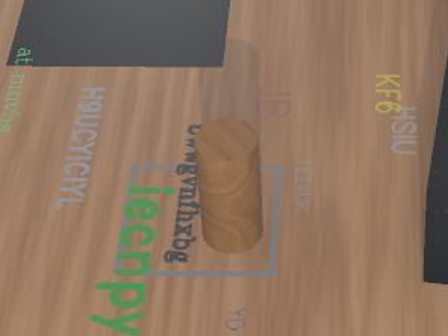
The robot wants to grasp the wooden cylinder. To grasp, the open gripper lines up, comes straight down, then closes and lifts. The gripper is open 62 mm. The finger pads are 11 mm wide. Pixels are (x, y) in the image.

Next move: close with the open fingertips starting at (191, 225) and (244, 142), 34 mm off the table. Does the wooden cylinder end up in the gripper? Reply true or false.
true
